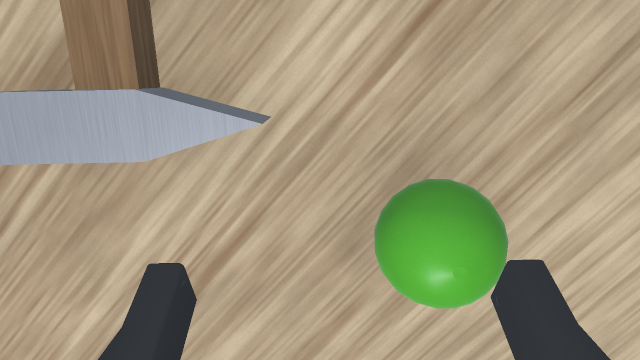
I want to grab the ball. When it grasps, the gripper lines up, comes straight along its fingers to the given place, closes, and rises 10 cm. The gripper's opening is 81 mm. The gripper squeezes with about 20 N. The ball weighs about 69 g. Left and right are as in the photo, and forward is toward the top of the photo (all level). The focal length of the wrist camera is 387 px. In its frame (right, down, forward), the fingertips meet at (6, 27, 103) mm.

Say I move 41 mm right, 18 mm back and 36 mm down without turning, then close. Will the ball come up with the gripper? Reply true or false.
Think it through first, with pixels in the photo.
Open fingertips: (337, 275) and (558, 273)
Their height above the table: 73 mm
Way in: clear.
Between the pads: nothing. They close 11 mm short of it.
Answer: false

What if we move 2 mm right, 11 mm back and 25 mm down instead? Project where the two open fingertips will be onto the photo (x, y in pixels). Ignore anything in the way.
(224, 273) and (467, 271)

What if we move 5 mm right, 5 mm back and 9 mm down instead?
(220, 281) and (498, 278)

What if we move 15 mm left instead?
(136, 282) and (442, 279)
